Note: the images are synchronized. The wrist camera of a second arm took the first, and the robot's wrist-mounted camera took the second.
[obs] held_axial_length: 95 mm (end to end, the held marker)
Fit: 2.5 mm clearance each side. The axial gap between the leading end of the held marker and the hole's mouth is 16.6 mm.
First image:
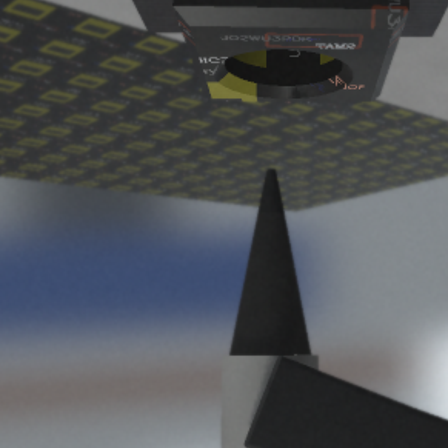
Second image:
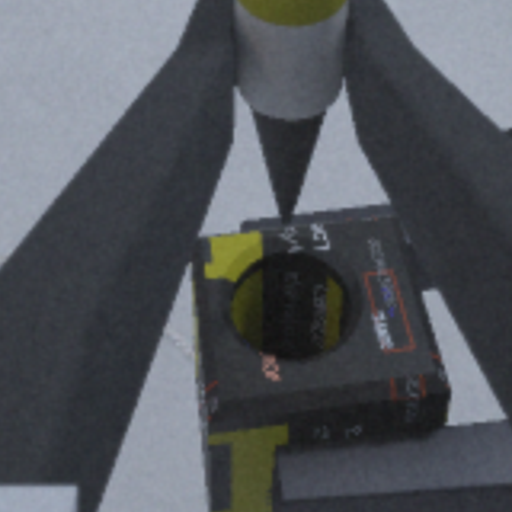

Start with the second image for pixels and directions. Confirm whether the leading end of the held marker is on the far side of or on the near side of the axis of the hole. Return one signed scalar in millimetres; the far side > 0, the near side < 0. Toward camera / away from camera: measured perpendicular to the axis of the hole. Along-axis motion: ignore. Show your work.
The second image: leading end at [285, 221], hole at [290, 296]
The first image: leading end at [271, 169], hole at [283, 76]
Let g be the gap along the axis, d the offset away from the second image's camera, and s the offset to the right in the second image
s ≈ -1.2 mm
In the second image it looks 11.2 mm out along the axis: 0.58 g + 0.81 d = 11.2
In the first image it looks 15.9 mm out along the axis: 0.94 g - 0.06 d - 0.34 s = 15.9
Solving: g = 16.6 mm, d = 1.9 mm
Answer: 1.9
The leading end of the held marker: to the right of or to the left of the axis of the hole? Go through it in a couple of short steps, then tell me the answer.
Leading end at [285, 221], hole at [290, 296]
Gap along the axis ≈ 16.6 mm
Pushed straight in, it lands at [284, 285]
Its miss has a component of 7.0 px left
Scale that way ≈ 5.83 px/mm
Offset = 7.0 / 5.83 = 1.2 mm
Answer: Left
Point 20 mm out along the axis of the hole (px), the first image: [283, 187]
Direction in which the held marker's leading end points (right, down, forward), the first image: [-0.01, -0.98, 0.17]
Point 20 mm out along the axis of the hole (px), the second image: [293, 217]
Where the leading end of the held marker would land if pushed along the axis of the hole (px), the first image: [271, 77]
